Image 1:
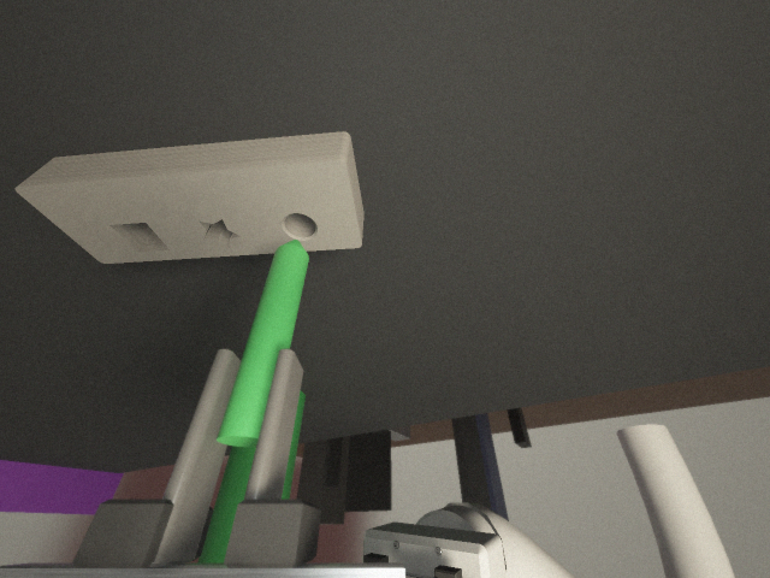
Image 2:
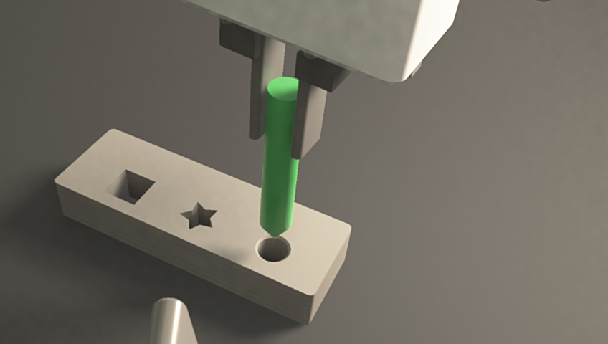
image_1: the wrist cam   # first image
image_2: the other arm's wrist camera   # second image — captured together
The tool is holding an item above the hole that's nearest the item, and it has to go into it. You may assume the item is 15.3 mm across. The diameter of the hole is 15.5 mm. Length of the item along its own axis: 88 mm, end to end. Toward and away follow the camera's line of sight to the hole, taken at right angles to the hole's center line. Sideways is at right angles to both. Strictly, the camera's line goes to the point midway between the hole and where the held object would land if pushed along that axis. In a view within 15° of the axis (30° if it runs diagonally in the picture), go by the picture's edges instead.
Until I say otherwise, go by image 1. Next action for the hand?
It's lined up and straight, so slide it straight in.
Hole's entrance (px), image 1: (299, 227)
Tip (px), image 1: (295, 242)
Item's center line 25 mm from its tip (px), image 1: (285, 283)
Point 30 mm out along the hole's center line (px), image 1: (288, 272)
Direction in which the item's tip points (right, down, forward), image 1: [0.00, -0.79, 0.62]
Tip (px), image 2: (274, 233)
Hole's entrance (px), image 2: (273, 248)
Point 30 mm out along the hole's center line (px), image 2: (276, 207)
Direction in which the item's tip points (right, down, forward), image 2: [-0.09, 0.71, 0.70]
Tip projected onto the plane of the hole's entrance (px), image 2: (273, 248)
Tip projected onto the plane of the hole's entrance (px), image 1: (299, 227)
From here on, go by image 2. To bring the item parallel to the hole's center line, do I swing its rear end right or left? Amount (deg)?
0°
